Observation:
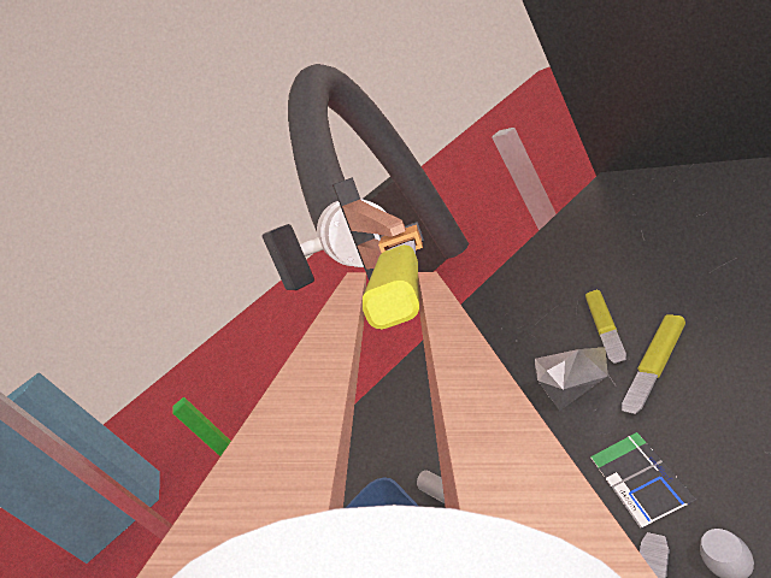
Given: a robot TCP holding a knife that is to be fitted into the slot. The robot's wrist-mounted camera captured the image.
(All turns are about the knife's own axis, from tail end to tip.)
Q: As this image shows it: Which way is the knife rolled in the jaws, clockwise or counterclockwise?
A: counterclockwise
